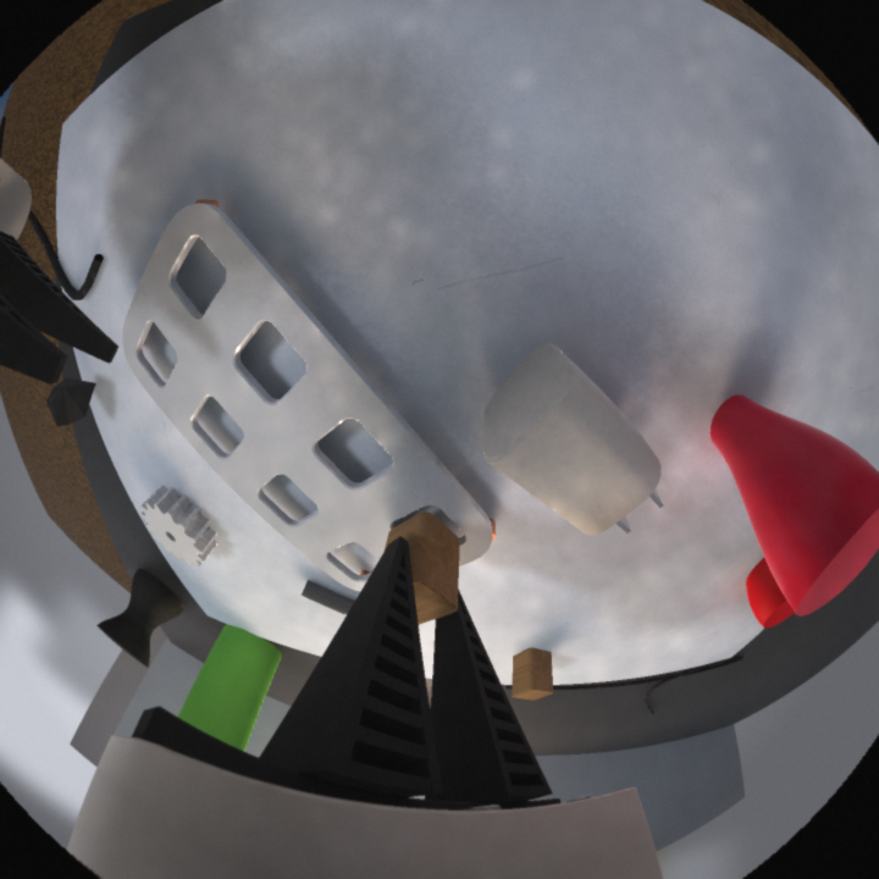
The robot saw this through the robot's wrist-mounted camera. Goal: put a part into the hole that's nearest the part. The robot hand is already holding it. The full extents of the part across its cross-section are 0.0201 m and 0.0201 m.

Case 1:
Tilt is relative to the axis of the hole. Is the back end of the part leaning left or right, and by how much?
Right, 2.8°
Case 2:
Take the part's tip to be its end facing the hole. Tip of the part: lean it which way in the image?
Right
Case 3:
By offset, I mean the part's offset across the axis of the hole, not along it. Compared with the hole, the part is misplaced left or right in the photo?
Left
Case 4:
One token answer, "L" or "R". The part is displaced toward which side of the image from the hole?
L
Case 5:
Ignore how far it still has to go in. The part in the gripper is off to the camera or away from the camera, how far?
Away from the camera, 2 mm.
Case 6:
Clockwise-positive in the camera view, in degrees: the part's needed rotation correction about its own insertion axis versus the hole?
2.8°
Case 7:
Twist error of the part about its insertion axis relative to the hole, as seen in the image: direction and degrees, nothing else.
counterclockwise 2.8°
